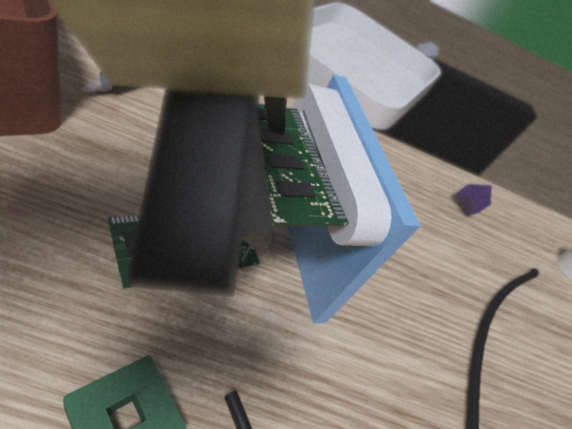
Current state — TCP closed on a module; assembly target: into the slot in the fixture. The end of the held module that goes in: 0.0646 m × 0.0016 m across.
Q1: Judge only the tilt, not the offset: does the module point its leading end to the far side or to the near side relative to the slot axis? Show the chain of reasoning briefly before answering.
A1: Leading end at (319, 160)
20 mm back along its center line: (273, 156)
If it were straight, that would be at (273, 154)
The difference has a component of 0.8 px to the near side
At about 0.96 px/mm, that's 0.8 / 0.96 = 0.8 mm
Its back end leans asin(0.8 / 20) = 2° that way, so its leading end points to the far side
Answer: far side

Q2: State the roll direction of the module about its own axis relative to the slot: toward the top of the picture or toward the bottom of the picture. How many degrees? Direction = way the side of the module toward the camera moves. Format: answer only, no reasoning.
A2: up, 1 degree

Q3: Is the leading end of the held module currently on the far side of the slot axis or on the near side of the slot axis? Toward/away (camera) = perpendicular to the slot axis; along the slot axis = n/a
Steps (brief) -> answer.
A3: Leading end at (319, 160), slot at (319, 160)
Gap along the axis ≈ 2.8 mm
Pushed straight in, it lands at (326, 161)
Its miss has a component of 6.4 px to the near side
Scale that way ≈ 1.16 px/mm
Offset = 6.4 / 1.16 = 5.5 mm
Answer: near side

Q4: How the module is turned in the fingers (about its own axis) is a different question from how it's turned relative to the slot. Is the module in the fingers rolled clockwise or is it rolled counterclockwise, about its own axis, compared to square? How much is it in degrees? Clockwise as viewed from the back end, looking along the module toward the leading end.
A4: counterclockwise, 27 degrees

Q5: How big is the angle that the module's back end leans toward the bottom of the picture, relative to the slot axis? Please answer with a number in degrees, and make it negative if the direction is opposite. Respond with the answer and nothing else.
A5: 2

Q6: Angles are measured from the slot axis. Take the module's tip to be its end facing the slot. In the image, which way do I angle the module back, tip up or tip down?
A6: Tip down
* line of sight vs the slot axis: 62 degrees
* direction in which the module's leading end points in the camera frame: [0.90, 0.02, 0.43]
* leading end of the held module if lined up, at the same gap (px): (313, 159)
